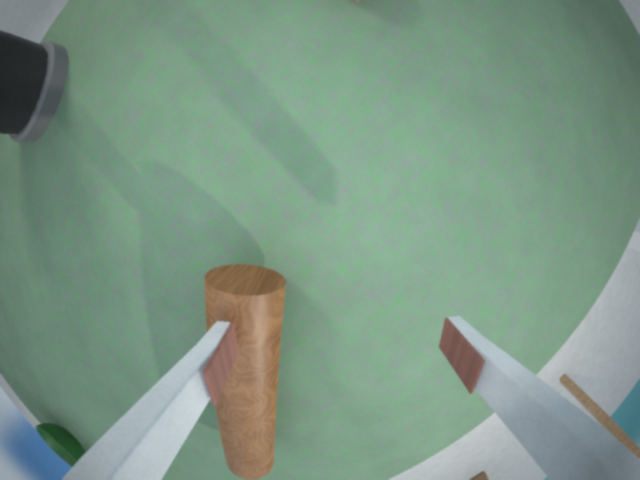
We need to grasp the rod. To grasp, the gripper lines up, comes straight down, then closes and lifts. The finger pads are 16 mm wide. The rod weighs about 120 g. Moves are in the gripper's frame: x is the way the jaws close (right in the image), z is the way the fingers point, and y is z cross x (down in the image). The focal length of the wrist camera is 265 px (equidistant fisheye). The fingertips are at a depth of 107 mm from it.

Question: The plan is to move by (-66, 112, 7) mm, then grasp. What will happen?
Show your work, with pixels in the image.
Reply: Open fingertips: (182, 442) and (304, 459)
Their height above the table: 34 mm
Way in: clear.
The fingers overlap it by 6 mm from their tips.
They meet a corner or a slope.
That's too steep for friction to hold.
Answer: It slips out of the fingers as they lift.

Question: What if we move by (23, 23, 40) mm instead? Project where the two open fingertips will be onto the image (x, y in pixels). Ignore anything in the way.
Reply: (296, 334) and (441, 327)
